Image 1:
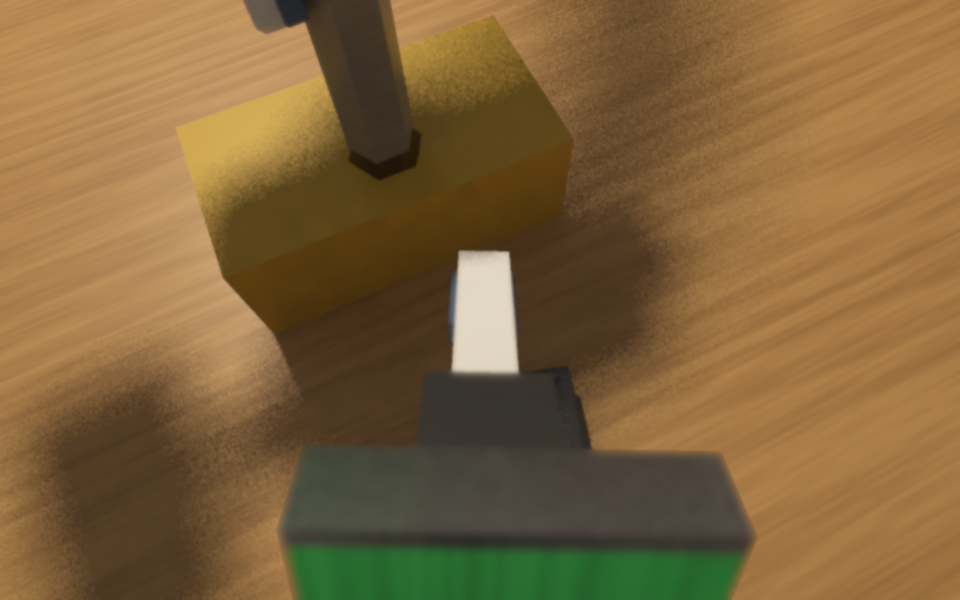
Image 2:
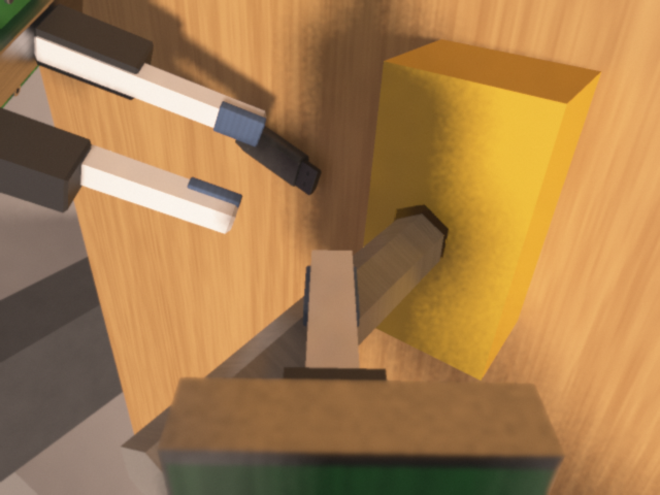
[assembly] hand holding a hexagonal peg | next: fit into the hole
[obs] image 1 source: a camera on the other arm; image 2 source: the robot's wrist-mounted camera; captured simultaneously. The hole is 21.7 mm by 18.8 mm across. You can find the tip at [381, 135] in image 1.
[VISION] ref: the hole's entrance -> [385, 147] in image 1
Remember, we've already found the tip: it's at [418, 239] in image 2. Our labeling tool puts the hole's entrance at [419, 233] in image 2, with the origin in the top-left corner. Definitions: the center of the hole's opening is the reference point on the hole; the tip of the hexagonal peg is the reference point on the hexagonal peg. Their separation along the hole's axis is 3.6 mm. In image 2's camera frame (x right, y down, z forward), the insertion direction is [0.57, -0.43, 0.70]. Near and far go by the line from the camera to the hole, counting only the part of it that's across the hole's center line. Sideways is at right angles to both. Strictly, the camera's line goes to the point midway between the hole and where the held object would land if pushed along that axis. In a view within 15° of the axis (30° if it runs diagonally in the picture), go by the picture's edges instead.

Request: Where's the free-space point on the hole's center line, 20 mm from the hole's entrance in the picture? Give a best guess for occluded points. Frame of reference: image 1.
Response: [372, 97]

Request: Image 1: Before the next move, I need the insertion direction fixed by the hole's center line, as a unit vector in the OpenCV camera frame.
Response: [0.03, 0.41, 0.91]

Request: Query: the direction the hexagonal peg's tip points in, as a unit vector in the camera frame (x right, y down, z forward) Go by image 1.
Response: [0.03, 0.41, 0.91]

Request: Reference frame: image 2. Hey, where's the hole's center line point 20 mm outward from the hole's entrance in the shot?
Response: [389, 260]

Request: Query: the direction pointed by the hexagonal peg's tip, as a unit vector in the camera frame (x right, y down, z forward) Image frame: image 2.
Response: [0.57, -0.43, 0.70]

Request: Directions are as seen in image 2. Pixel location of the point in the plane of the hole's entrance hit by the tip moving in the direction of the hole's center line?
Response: [423, 235]

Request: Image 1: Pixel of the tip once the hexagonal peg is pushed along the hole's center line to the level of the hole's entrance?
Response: [383, 143]

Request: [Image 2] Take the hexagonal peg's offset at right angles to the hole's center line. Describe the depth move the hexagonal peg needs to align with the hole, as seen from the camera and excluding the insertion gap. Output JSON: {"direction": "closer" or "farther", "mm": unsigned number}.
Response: {"direction": "farther", "mm": 1}

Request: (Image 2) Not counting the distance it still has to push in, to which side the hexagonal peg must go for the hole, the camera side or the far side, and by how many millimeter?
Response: To the far side, 1 mm.

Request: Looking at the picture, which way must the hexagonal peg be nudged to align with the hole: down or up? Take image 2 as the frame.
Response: Up

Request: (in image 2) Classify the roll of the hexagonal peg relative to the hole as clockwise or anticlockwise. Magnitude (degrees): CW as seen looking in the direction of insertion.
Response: anticlockwise, 2.2°

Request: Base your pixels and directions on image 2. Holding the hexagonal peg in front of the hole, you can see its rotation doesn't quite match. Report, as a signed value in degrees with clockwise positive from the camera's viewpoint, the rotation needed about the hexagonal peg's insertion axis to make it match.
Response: +2.2 degrees
